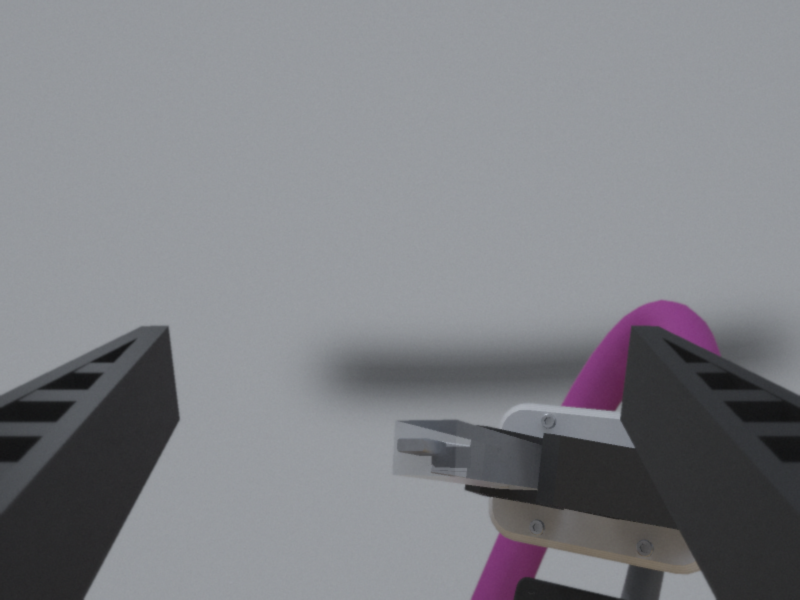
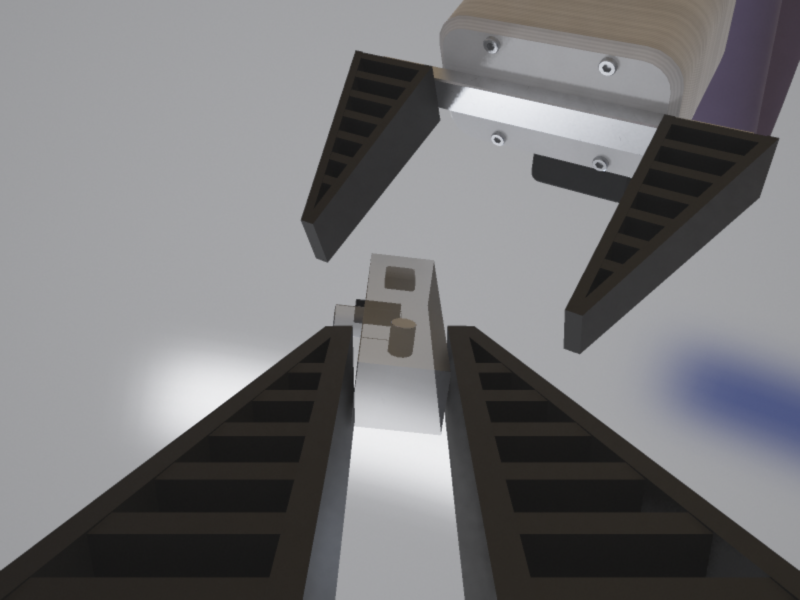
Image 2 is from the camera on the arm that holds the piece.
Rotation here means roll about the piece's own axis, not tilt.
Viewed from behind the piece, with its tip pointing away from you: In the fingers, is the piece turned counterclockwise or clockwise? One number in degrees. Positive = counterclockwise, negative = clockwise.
-7

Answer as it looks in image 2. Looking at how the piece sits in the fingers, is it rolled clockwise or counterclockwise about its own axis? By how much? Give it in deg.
7° clockwise
